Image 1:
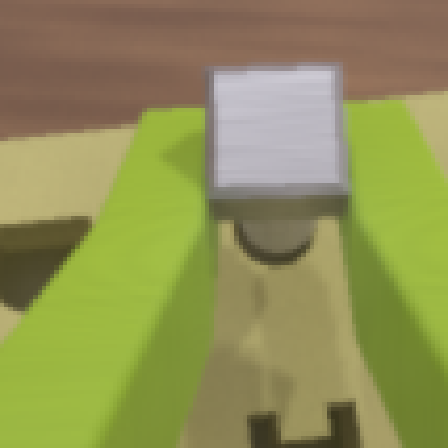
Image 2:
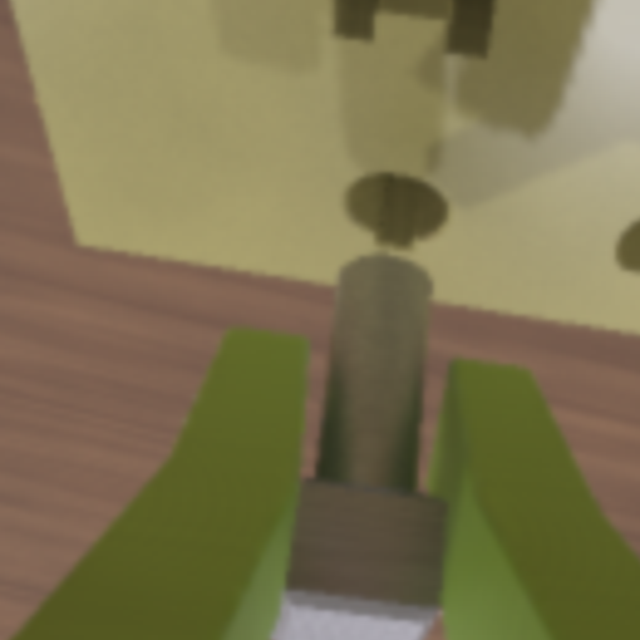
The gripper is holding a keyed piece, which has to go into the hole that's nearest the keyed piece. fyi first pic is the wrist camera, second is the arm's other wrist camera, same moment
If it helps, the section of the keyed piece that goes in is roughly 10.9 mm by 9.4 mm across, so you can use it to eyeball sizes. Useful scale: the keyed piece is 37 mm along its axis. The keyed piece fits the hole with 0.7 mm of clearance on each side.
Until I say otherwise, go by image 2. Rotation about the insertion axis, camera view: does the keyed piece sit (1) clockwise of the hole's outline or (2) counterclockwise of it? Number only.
1
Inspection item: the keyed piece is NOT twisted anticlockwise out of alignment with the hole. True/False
True
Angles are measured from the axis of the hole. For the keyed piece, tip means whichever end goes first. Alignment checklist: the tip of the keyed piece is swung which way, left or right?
left
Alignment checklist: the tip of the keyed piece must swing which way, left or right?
right
